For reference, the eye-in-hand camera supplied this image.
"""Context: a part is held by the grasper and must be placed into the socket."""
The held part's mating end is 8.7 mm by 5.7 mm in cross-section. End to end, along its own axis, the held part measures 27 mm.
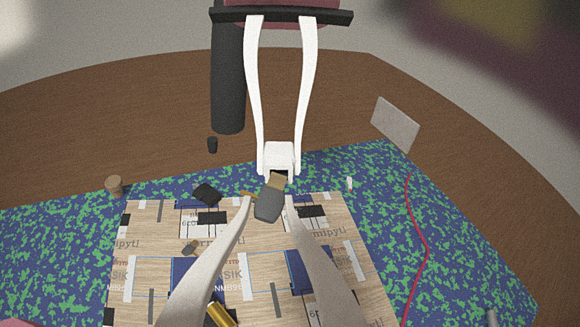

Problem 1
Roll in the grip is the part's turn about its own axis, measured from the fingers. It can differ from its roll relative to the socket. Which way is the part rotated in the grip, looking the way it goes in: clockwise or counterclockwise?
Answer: clockwise
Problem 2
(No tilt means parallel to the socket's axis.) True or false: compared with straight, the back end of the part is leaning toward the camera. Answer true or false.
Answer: false
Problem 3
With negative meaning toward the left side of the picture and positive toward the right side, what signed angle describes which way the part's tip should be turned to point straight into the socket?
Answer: -15°
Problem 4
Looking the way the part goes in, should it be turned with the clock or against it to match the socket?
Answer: Against it
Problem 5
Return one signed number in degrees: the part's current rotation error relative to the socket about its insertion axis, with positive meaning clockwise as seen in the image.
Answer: 12
